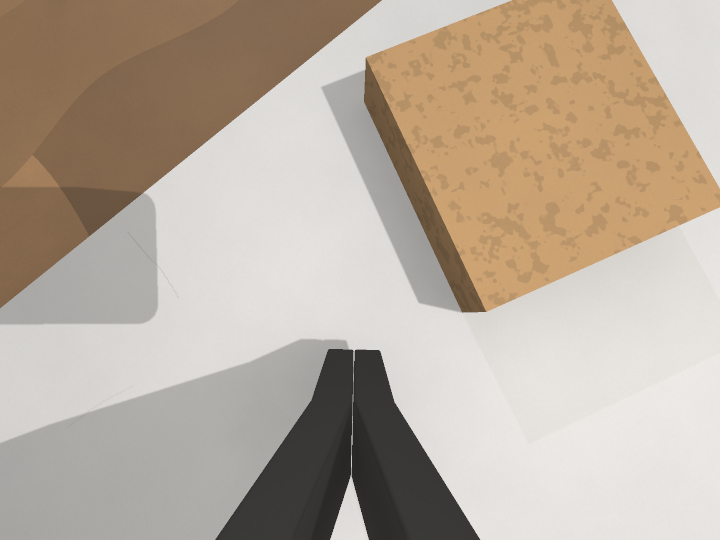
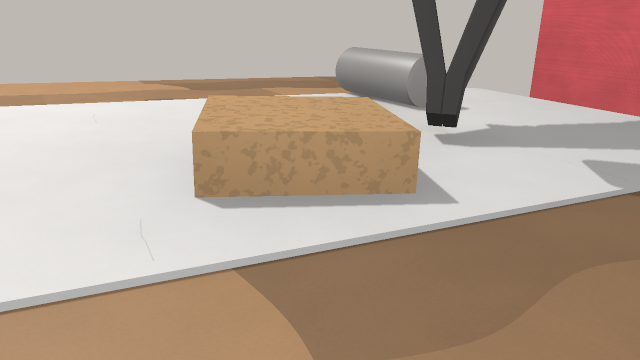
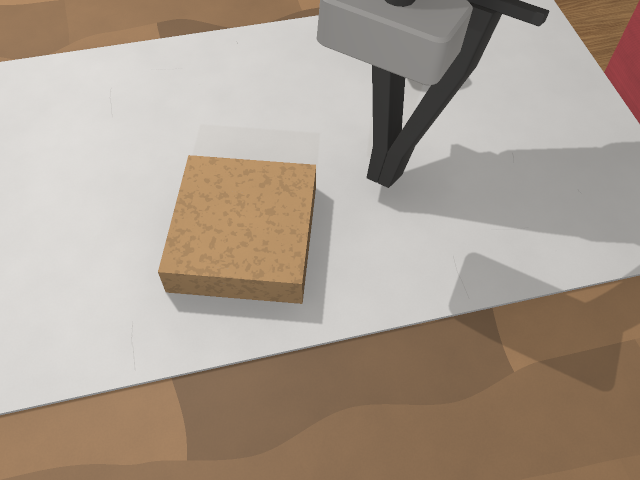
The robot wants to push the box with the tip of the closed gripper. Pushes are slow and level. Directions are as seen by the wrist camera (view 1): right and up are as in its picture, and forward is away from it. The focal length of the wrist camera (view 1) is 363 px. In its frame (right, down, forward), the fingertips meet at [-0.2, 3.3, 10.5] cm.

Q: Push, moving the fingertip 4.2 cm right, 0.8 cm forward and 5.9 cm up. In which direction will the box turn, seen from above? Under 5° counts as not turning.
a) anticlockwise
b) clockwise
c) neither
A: c
